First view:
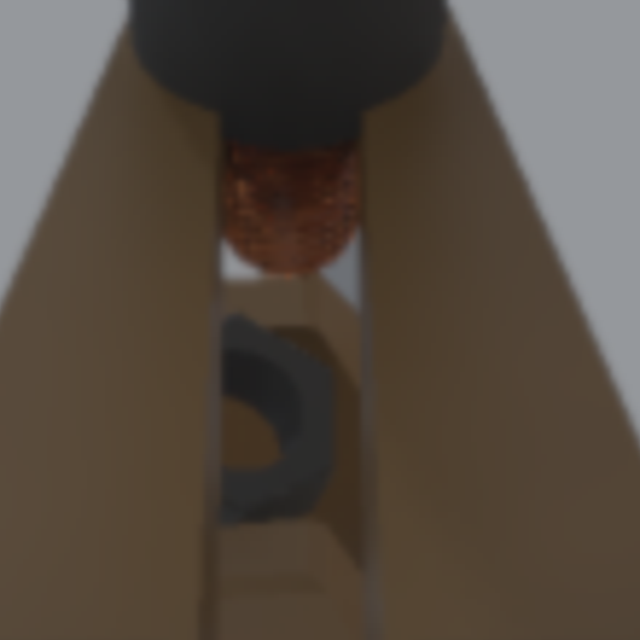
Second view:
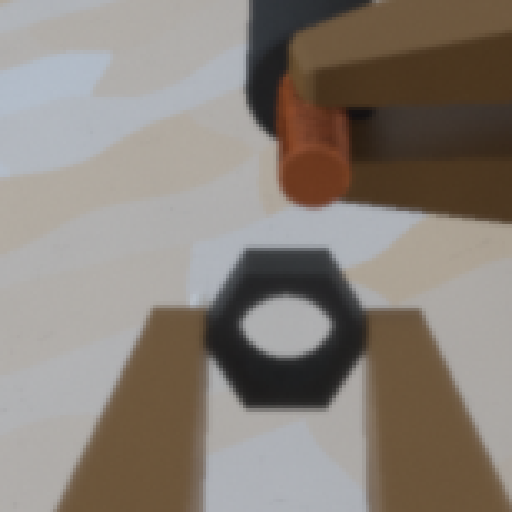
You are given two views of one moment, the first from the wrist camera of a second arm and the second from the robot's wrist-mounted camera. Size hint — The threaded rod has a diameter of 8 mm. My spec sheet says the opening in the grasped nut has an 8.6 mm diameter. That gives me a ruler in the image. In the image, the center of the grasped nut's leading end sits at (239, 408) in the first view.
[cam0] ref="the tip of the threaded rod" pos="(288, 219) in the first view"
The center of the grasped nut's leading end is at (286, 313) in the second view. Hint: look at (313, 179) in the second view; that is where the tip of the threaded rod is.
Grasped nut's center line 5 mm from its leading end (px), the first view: (224, 442)
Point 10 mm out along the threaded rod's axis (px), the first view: (288, 306)
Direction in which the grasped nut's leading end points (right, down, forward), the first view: [0.23, -0.51, -0.83]
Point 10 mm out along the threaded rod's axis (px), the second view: (314, 230)
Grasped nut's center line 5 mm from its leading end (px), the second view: (286, 334)
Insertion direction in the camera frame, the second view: [0.01, -0.64, 0.77]
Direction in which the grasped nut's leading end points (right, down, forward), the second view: [0.01, -0.45, 0.89]
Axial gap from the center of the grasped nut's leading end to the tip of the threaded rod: 28.9 mm
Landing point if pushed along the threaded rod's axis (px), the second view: (288, 152)
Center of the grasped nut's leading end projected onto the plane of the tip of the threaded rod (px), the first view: (231, 178)
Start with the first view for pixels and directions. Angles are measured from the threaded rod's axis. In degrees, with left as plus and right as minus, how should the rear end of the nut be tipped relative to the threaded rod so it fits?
-13°
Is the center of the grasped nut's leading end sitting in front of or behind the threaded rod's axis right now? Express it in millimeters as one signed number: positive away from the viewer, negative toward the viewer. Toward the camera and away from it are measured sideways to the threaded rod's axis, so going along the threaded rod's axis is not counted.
2.8
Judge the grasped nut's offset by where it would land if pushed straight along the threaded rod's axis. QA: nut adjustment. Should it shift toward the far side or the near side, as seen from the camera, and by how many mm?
Near side, 2.8 mm
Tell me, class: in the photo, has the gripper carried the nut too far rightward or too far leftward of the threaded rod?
It has carried it too far leftward.
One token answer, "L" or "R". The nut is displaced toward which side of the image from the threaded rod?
L
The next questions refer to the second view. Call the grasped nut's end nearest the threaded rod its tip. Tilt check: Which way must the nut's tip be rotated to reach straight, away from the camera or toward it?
The tip must be rotated 13° toward the camera.
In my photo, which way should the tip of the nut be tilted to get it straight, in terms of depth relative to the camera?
Toward the camera
